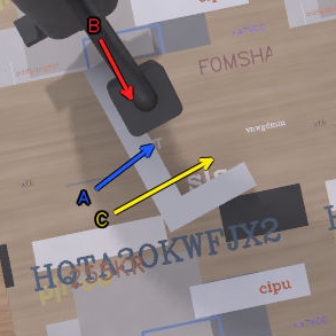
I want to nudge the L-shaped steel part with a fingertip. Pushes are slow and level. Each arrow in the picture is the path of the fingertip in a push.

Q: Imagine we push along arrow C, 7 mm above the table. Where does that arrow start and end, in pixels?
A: From (115, 212) to (211, 159)

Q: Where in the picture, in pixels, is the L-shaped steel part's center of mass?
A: (161, 159)

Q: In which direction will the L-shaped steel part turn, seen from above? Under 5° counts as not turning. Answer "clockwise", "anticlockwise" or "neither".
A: anticlockwise
